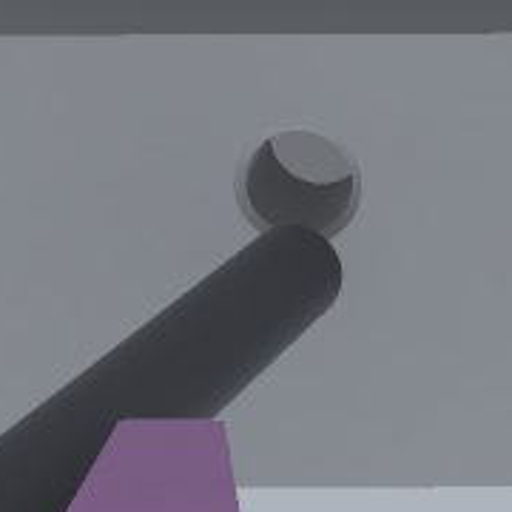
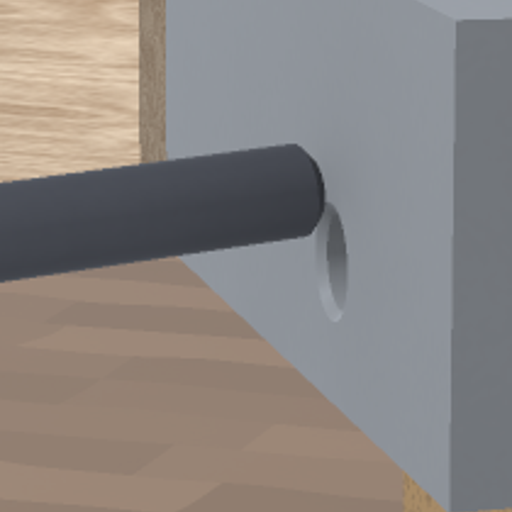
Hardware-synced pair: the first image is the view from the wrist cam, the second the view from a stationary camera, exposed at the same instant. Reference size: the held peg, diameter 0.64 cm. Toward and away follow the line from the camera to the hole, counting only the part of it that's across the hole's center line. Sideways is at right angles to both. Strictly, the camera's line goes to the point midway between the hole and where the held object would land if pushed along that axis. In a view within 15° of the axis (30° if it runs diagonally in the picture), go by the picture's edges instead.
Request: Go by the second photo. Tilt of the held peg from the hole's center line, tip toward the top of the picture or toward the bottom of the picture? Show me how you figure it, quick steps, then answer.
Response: Tip at x=310, y=188
10 mm back along its center line: x=171, y=208
If it were straight, that would be at x=163, y=195
The difference has a component of 13.1 px toward the bottom of the picture
At about 15.17 px/mm, that's 13.1 / 15.17 = 0.9 mm
Its rear end leans asin(0.9 / 10) = 5° that way, so its tip points toward the top of the picture
=> up

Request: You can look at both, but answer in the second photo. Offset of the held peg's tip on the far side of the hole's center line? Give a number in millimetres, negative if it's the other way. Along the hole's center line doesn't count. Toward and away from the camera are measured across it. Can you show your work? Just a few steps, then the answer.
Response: The second photo: tip at x=310, y=188, hole at x=331, y=261
The first photo: tip at x=298, y=269, hole at x=297, y=185
Let g be the gap along the axis, d the offset away from the second photo's camera, and s the offset downward in the second photo
s ≈ -5.0 mm
In the second photo it looks 1.1 mm out along the axis: 0.97 g + 0.26 d = 1.1
In the first photo it looks 2.2 mm across the axis (right is positive): 0.79 d - 0.61 s = 2.2
Solving: g = 1.4 mm, d = -1.1 mm
=> -1.1

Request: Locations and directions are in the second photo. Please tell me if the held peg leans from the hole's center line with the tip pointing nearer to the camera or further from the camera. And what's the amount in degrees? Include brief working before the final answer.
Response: If it were straight, the held peg would be seen about 75° from end-on
It's seen about 66° from end-on
Its rear end leans 75 - 66 = 9° nearer to the camera, so its tip points further from the camera
=> further, 9°

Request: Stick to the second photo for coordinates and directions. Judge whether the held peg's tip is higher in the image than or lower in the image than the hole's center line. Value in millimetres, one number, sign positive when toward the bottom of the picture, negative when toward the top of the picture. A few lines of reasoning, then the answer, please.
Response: Tip at x=310, y=188, hole at x=331, y=261
Gap along the axis ≈ 1.5 mm
Pushed straight in, it lands at x=331, y=187
Its miss has a component of 73.9 px toward the top of the picture
Scale that way ≈ 14.8 px/mm
Offset = 73.9 / 14.8 = 5.0 mm
=> -5.0
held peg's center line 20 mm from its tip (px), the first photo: x=191, y=360
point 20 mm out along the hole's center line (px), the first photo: x=254, y=283
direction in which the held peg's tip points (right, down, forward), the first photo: [0.19, -0.24, 0.95]
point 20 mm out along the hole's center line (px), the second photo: x=34, y=278
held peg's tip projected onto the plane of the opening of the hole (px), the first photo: x=300, y=262
